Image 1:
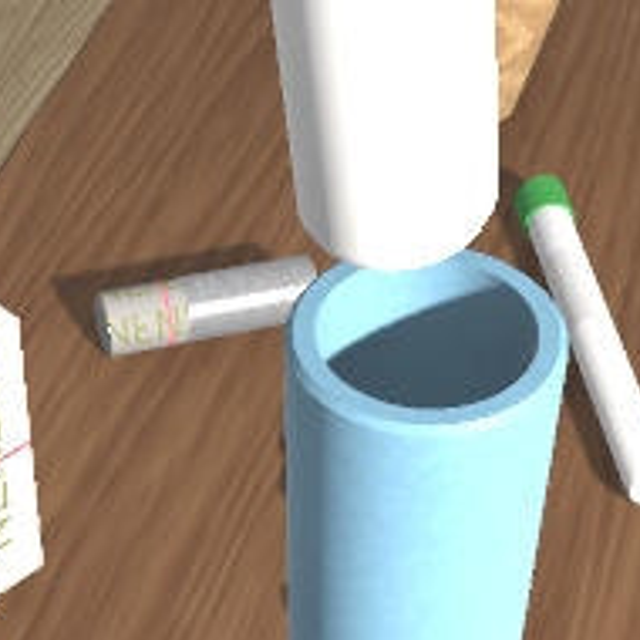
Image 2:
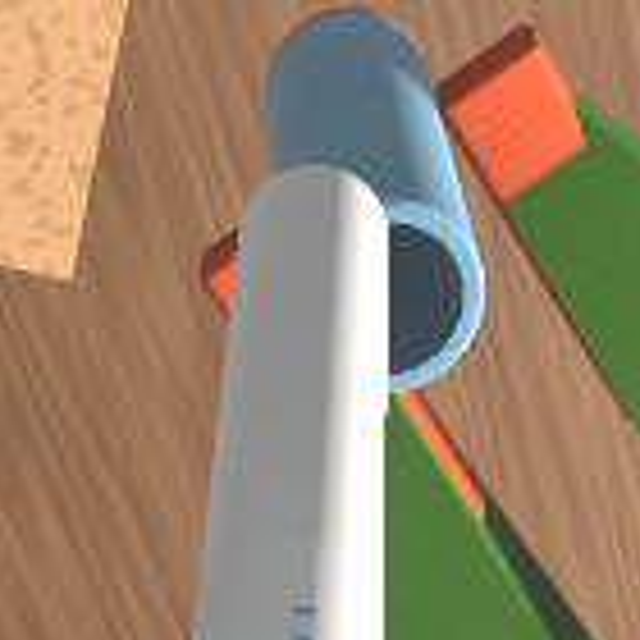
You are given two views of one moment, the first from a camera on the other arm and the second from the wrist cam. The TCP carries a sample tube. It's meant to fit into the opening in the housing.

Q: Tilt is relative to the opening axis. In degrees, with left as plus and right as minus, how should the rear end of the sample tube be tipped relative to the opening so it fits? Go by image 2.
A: -5.1°
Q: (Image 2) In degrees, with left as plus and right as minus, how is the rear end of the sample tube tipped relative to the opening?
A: +5.1°
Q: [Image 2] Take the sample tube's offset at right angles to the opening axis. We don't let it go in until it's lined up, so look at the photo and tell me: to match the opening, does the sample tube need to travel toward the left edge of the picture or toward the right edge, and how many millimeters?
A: Toward the right edge, 4.3 mm
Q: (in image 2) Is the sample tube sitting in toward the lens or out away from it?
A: in
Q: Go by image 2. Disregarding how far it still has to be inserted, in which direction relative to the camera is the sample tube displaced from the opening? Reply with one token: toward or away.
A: toward
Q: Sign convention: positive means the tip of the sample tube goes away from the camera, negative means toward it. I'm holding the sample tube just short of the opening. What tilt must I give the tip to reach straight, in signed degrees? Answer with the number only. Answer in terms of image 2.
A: 3.4
